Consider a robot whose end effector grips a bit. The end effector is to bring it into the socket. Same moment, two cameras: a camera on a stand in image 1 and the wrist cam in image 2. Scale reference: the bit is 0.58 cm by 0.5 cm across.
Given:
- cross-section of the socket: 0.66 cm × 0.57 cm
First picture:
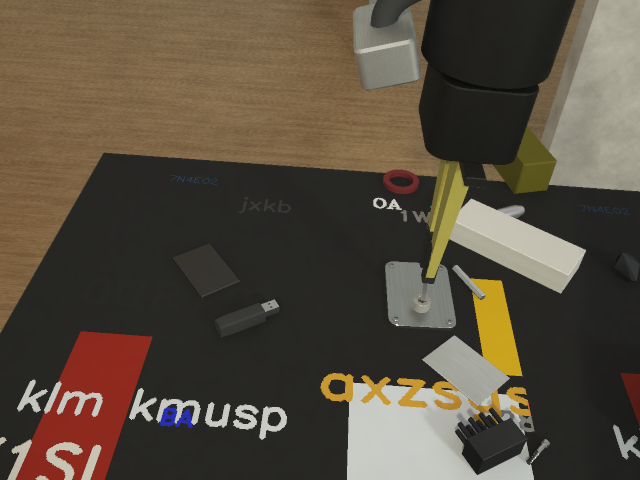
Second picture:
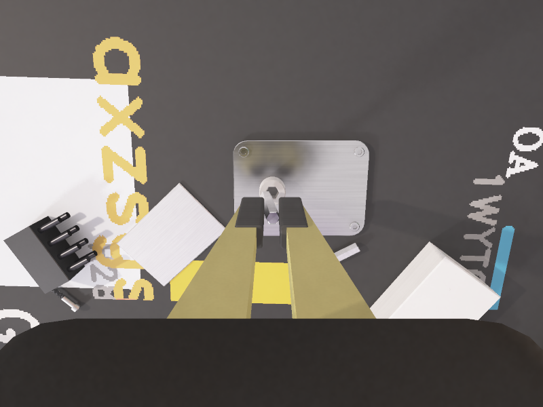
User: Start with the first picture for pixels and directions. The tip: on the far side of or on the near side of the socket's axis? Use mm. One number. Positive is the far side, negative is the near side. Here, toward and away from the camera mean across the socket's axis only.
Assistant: -2.9
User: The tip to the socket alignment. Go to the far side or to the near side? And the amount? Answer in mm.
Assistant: Far side, 2.9 mm
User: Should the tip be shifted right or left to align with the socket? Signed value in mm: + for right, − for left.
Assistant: -1.5
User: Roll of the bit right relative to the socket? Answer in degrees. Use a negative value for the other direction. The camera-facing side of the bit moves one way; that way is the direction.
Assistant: 0
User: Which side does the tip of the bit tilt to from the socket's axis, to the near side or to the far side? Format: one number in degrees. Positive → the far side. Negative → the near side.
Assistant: -5
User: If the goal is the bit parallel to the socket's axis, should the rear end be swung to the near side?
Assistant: Yes
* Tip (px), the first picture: (424, 299)
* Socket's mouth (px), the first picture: (422, 299)
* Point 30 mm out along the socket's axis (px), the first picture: (428, 269)
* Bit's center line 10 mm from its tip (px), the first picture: (425, 288)
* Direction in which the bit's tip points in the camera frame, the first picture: [-0.03, 0.81, 0.59]
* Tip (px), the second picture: (265, 196)
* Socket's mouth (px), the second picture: (272, 193)
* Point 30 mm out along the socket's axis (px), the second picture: (272, 210)
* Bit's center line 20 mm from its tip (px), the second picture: (269, 207)
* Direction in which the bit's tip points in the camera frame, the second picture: [-0.09, -0.25, 0.96]
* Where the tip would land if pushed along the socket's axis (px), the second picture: (265, 194)
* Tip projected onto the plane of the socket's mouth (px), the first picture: (423, 302)
